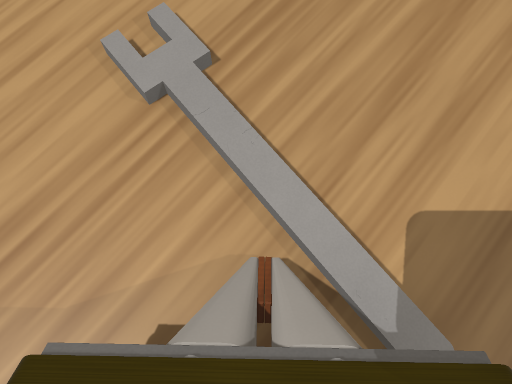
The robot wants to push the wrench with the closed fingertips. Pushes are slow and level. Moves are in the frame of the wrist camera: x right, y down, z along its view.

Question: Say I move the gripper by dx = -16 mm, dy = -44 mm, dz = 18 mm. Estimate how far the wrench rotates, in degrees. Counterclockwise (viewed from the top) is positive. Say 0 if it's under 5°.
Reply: 0

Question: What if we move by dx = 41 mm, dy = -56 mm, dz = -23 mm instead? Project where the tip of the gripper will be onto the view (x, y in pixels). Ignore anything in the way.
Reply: [407, 85]

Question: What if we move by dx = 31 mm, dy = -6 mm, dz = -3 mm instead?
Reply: [356, 250]

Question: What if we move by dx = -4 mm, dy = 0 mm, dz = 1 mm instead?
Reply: [254, 265]
